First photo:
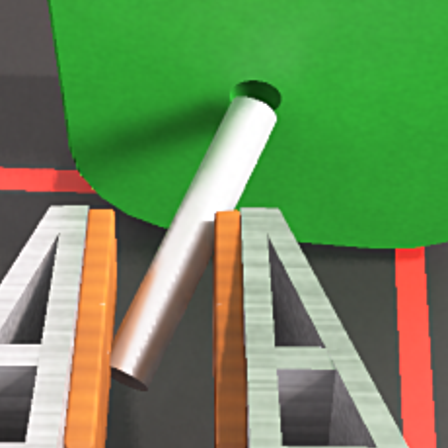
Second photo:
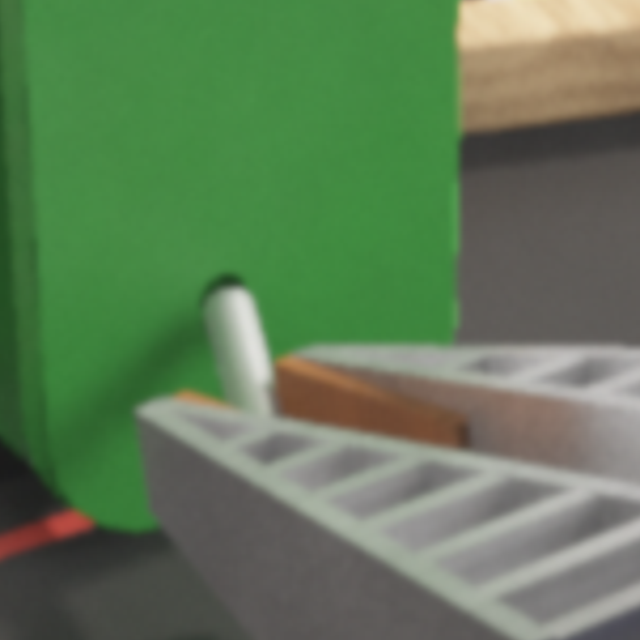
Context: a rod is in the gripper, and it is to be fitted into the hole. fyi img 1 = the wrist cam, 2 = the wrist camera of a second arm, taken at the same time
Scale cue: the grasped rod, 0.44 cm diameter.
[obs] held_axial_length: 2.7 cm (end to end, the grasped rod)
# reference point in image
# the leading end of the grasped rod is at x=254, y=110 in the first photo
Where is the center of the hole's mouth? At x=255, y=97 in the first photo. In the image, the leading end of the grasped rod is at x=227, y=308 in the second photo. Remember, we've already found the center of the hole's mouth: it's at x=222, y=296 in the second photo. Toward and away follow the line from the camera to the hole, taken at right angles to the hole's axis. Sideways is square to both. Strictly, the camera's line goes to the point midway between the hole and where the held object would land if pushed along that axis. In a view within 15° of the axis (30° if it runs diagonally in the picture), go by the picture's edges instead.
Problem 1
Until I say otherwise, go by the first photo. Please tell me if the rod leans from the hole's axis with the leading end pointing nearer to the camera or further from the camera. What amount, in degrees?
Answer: Nearer, 13°
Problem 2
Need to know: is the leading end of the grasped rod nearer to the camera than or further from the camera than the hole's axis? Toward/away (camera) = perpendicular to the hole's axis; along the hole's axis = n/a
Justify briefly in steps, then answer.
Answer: The first photo: leading end at x=254, y=110, hole at x=255, y=97
The second photo: leading end at x=227, y=308, hole at x=222, y=296
Let g be the gap along the axis, d the offset away from the first photo's camera, and s the offset to the right in the first photo
s ≈ 0.0 mm
In the first photo it looks 1.2 mm out along the axis: 0.76 g + 0.65 d = 1.2
In the second photo it looks 0.5 mm across the axis (down is positive): 0.7 d - 0.72 s = 0.5
Solving: g = 1.0 mm, d = 0.7 mm
=> Further
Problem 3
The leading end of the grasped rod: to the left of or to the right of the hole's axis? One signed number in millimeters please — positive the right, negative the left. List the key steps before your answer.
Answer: Leading end at x=254, y=110, hole at x=255, y=97
Gap along the axis ≈ 1.0 mm
Pushed straight in, it lands at x=255, y=102
Its miss has a component of 0.0 px to the left
Scale that way ≈ 11.07 px/mm
Offset = 0.0 / 11.07 = 0.0 mm
=> 0.0
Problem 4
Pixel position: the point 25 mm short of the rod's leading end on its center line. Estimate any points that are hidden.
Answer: x=133, y=357
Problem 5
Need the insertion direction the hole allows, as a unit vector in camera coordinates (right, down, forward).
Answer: [0.12, -0.76, 0.64]
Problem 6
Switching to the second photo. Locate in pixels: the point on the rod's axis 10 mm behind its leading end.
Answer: x=247, y=382
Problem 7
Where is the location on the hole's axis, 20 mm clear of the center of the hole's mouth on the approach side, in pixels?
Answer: x=336, y=395
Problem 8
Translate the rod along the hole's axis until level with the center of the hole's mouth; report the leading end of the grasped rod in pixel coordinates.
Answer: x=222, y=303
